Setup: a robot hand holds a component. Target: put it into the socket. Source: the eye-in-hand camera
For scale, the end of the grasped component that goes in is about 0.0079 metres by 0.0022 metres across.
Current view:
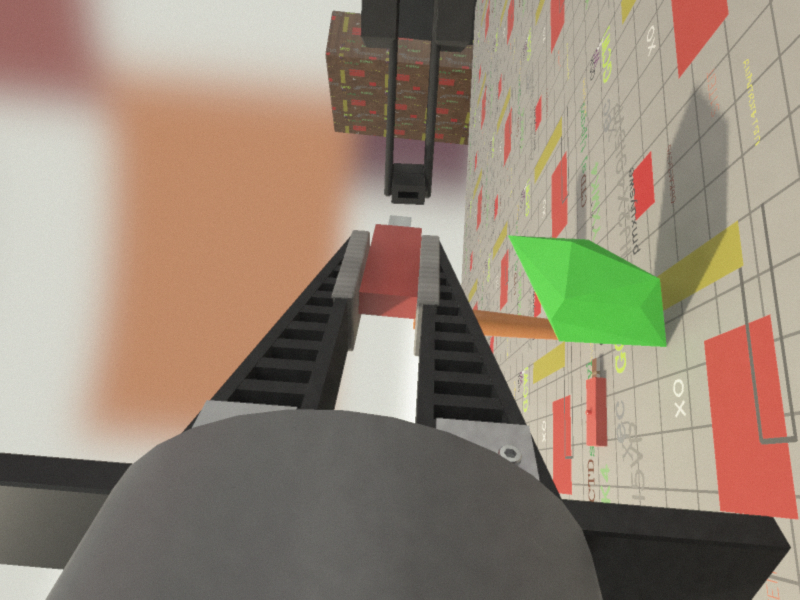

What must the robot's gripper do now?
Swing the component's back end 3.2° right, pivoting on its tip. Move the component 3 mm right and 1 mm away from the camera. Then push it straight in.
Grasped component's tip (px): (400, 218)
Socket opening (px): (408, 195)
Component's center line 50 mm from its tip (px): (389, 292)
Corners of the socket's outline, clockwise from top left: (398, 191), (418, 192), (418, 198), (397, 197)
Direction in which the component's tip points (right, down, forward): [0.06, -0.54, 0.84]
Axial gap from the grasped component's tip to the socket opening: 25 mm
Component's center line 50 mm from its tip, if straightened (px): (399, 289)
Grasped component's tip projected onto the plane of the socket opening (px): (401, 193)
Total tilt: 3.3°
